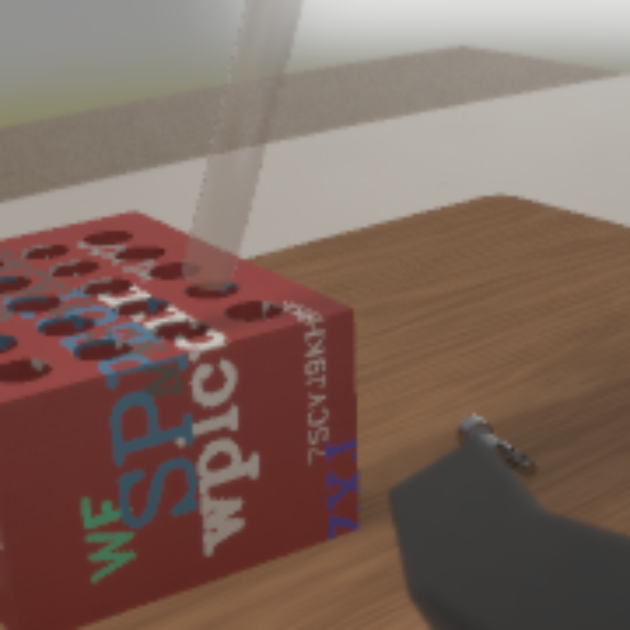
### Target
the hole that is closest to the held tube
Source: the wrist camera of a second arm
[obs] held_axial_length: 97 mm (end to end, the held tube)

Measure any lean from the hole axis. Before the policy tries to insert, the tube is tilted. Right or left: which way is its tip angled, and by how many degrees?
Left, 16 degrees
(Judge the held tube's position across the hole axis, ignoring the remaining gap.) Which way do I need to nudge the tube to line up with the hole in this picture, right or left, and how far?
Left, 5.2 mm
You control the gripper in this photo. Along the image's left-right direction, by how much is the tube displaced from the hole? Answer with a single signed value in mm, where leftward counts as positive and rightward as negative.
-5.2 mm
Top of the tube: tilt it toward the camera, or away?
Away
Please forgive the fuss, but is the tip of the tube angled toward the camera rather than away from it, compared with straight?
No
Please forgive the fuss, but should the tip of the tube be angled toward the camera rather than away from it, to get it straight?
Yes
